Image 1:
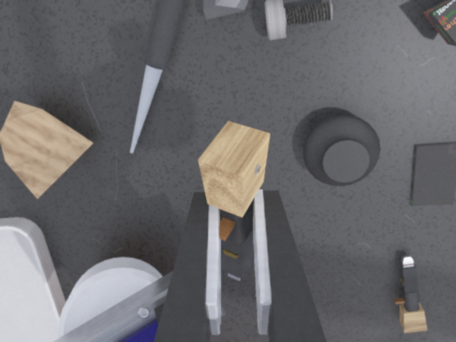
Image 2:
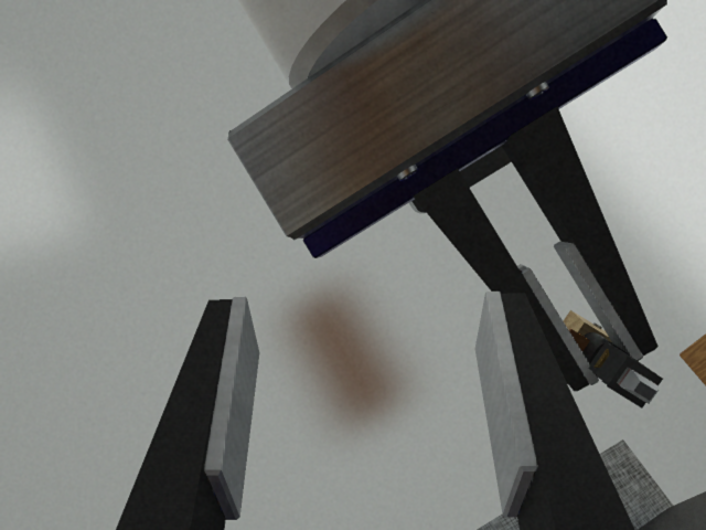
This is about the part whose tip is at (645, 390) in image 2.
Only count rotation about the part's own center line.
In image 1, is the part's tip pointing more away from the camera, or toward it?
away

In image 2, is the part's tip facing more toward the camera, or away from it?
toward

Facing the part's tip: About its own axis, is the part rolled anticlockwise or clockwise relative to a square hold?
anticlockwise

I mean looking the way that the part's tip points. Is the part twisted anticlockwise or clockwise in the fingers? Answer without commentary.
clockwise

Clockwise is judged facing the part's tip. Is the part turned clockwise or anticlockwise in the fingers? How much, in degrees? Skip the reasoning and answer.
anticlockwise, 27°

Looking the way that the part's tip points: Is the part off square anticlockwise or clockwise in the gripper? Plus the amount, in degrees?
clockwise, 27°
